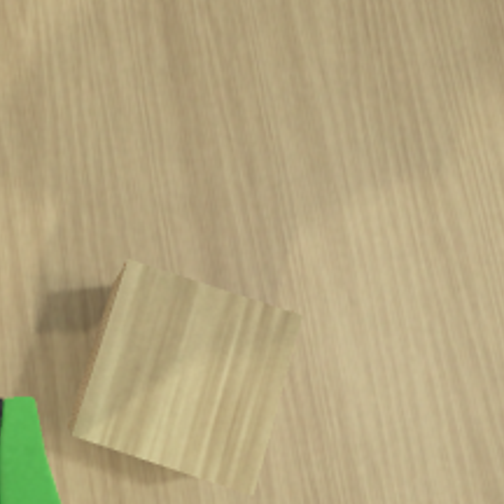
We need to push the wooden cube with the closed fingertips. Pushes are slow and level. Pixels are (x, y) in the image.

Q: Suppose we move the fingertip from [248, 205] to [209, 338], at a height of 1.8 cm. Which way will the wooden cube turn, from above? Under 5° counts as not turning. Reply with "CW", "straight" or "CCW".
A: CW
